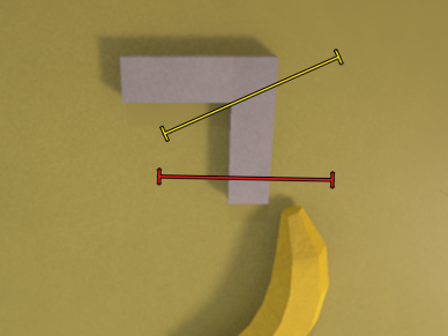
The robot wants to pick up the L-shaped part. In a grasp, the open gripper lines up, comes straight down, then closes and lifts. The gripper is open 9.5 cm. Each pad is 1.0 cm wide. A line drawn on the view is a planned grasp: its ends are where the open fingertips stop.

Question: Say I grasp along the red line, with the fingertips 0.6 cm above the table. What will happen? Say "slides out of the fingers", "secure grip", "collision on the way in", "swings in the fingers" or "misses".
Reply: secure grip
